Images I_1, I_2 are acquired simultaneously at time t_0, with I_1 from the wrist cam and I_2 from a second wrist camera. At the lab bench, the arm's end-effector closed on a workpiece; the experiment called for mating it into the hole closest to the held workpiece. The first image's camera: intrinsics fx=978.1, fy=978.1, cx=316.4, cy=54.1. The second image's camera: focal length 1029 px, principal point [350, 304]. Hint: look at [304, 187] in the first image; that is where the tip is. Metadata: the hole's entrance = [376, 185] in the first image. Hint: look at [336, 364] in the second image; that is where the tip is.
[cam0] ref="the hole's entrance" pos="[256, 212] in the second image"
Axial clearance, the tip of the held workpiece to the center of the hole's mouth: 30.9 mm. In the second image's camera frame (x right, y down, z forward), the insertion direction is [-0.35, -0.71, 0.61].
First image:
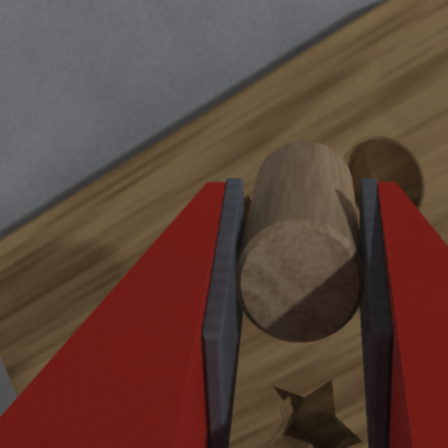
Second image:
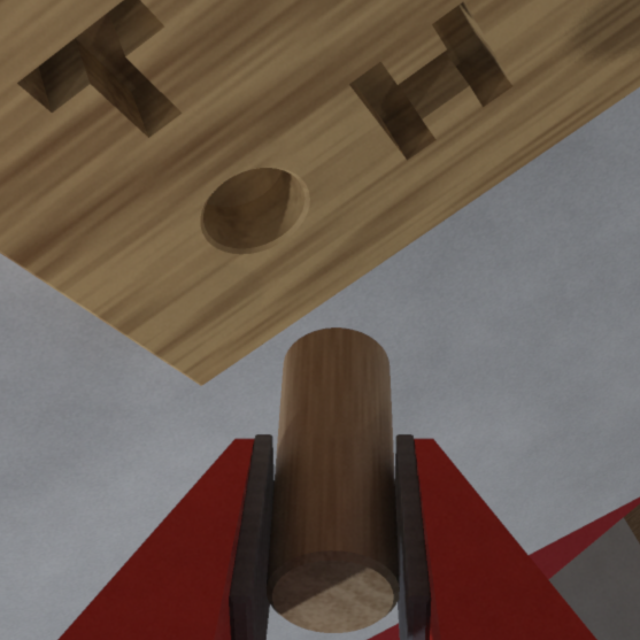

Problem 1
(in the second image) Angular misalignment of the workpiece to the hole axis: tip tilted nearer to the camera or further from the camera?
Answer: Further
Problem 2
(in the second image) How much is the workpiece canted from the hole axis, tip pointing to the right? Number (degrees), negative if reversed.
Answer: 17
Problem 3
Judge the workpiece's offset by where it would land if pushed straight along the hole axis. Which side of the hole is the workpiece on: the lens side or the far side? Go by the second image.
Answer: the far side
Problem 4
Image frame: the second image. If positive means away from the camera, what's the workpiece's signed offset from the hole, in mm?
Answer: +3.1 mm
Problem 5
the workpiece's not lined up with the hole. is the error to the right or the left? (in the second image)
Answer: to the right
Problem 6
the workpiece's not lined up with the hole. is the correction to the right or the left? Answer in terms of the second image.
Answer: to the left
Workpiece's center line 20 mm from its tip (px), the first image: [302, 230]
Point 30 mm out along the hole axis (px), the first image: [319, 204]
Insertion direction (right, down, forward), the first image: [0.35, 0.03, 0.94]
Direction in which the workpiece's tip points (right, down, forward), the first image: [0.00, -0.15, 0.99]
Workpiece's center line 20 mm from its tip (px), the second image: [334, 471]
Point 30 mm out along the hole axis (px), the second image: [319, 352]
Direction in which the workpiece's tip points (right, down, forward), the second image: [0.00, -0.63, 0.78]
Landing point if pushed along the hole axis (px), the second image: [270, 220]
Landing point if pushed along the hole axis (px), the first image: [365, 170]
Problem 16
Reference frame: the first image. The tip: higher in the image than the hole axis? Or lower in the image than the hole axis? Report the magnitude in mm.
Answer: 3.2 mm higher
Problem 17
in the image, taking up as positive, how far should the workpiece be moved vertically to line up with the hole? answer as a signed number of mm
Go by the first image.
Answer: -3.2 mm
